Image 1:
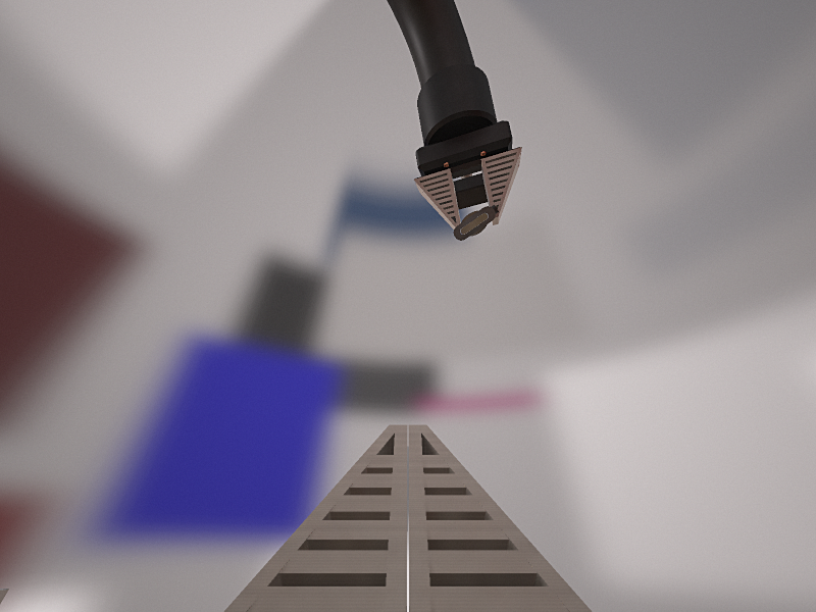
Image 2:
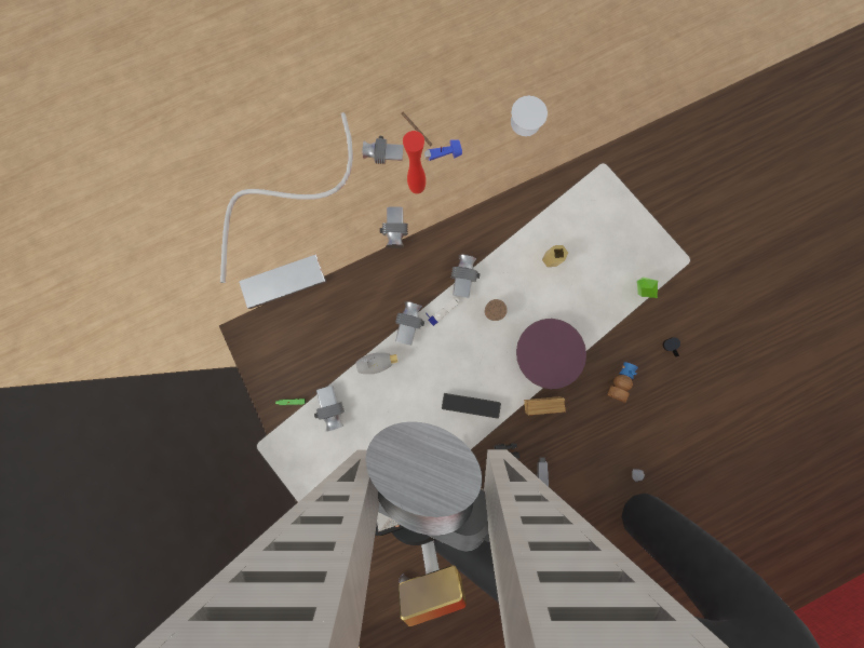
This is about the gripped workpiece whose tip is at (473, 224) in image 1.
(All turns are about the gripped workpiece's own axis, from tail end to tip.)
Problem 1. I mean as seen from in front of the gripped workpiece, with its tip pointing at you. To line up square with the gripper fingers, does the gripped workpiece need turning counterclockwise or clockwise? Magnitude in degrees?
clockwise, 21.4°
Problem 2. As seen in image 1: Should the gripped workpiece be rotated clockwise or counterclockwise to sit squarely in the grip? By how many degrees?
clockwise, 21.4°
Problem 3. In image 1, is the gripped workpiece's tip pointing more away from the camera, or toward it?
toward
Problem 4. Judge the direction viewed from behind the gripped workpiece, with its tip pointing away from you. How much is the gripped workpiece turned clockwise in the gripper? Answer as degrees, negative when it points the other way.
+21.4
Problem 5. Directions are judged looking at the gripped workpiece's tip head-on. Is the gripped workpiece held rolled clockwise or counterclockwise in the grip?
counterclockwise
